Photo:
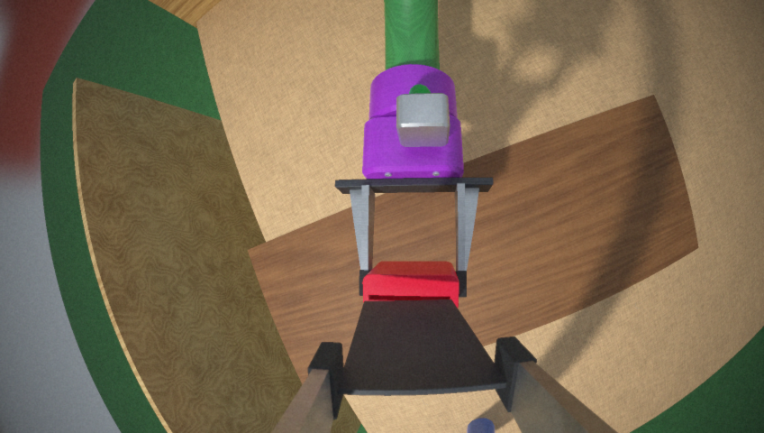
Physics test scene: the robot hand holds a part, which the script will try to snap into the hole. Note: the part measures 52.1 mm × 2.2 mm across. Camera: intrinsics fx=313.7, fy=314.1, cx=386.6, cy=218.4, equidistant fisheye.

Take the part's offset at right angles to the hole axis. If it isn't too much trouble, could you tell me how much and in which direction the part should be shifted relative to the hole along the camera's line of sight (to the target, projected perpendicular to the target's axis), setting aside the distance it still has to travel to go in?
2.7 mm away from the camera

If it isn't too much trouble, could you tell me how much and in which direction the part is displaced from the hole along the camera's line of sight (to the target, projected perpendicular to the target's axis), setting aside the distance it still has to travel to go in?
2.7 mm toward the camera

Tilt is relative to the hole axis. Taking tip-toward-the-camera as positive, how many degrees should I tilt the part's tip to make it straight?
2 degrees

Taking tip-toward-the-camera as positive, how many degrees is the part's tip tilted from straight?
-2 degrees

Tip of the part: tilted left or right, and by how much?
Left by 7°

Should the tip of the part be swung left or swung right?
It should be swung right.

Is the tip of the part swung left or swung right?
It's swung left.
